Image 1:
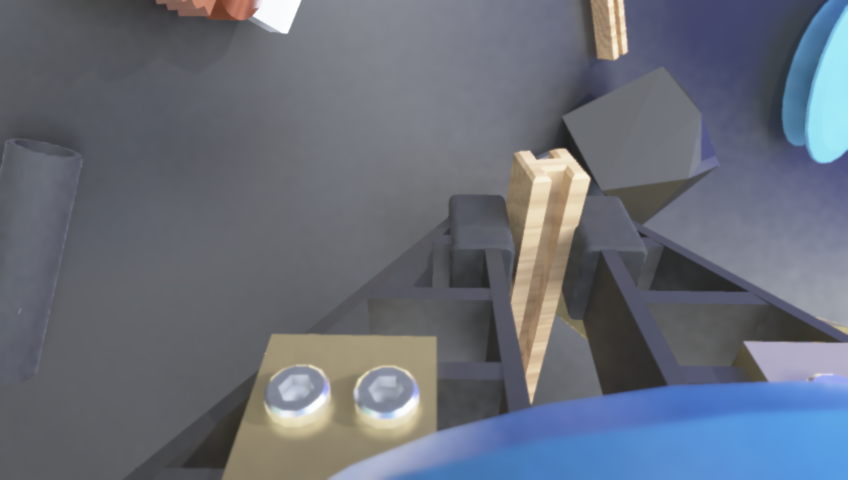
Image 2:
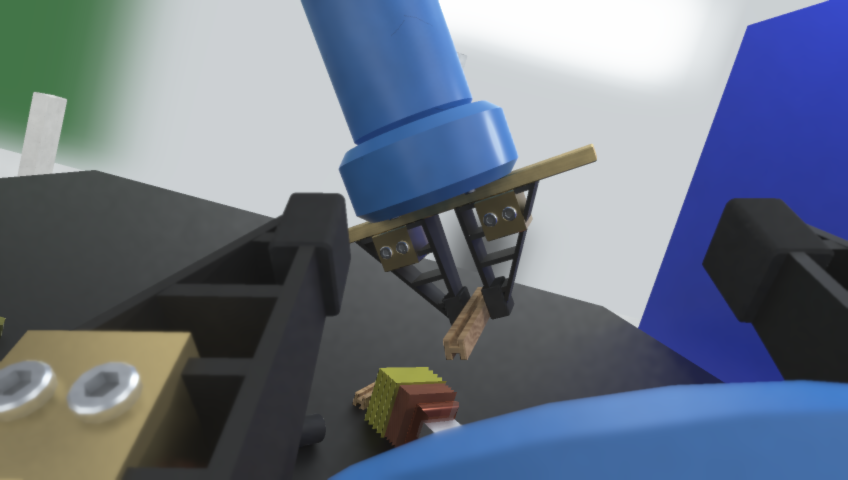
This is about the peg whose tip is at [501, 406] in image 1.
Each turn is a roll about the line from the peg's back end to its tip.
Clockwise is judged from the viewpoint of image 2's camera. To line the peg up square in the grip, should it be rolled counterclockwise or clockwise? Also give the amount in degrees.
12° counterclockwise
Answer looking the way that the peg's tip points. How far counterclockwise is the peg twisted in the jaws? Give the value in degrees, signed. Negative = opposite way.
12
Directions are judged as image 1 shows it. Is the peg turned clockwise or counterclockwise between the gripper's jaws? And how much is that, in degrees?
12° counterclockwise
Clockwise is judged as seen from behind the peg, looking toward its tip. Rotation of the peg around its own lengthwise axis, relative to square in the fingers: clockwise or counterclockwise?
counterclockwise
